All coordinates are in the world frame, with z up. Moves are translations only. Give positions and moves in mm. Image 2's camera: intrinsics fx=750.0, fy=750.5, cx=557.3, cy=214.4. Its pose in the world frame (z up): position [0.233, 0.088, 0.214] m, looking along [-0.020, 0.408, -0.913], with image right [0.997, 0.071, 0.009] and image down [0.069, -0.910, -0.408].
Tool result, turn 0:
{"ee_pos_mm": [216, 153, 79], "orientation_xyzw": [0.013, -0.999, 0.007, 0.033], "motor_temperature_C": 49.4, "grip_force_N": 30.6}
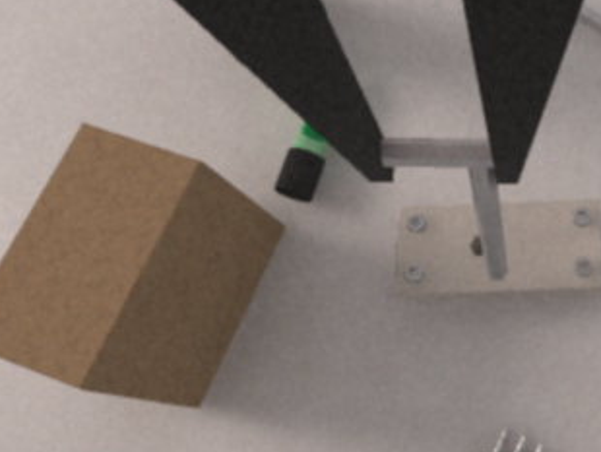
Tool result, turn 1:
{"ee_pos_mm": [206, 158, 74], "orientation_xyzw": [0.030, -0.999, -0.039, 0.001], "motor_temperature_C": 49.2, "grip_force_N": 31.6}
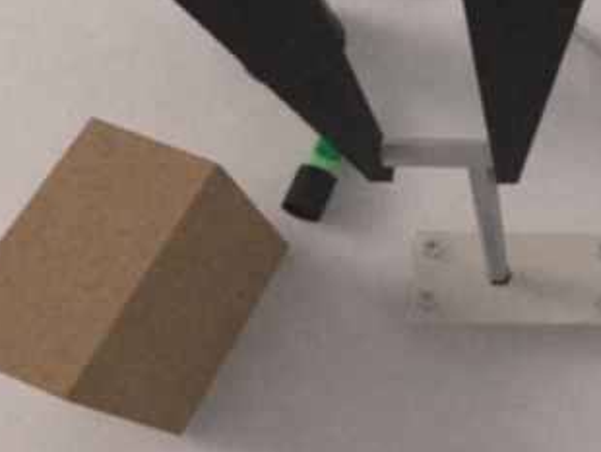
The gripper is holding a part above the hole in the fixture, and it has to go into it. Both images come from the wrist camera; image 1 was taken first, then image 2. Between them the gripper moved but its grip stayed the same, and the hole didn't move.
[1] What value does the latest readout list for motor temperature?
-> 49.2 C

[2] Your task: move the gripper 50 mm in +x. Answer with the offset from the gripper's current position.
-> [50, 0, 0]
